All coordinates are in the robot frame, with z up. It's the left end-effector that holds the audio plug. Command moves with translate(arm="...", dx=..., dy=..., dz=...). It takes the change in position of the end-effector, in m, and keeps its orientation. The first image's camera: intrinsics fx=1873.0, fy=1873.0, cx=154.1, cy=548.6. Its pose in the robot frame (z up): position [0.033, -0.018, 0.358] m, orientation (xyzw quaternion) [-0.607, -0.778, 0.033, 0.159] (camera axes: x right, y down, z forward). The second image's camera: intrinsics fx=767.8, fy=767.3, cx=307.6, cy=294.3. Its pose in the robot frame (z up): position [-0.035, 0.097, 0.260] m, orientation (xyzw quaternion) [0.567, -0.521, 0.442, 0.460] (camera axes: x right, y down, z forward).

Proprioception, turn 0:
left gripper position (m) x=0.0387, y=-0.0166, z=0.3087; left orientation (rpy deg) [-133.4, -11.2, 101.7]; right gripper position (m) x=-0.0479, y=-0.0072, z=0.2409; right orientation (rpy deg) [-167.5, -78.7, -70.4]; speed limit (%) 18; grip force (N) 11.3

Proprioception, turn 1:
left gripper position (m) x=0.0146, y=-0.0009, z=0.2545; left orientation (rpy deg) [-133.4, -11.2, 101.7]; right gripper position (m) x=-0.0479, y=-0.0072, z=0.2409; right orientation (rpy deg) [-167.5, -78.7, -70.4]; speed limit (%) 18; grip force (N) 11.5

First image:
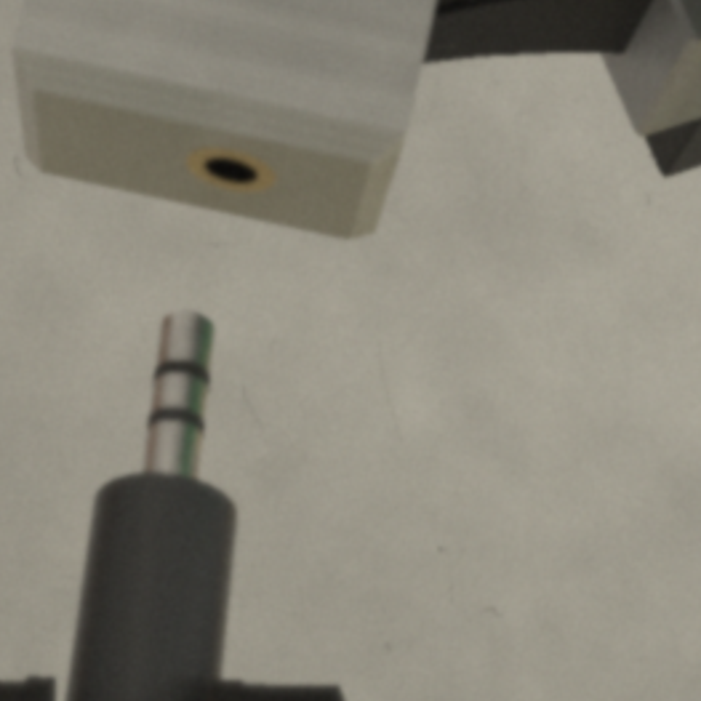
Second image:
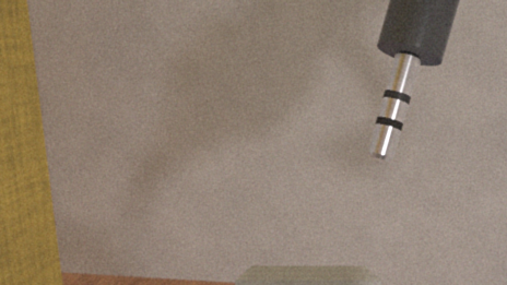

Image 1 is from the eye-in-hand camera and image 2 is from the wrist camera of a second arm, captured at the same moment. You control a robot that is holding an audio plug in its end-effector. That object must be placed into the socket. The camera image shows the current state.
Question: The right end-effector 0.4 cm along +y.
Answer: translate(arm="right", dx=0.0000, dy=0.0040, dz=0.0000)

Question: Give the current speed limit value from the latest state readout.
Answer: 18%
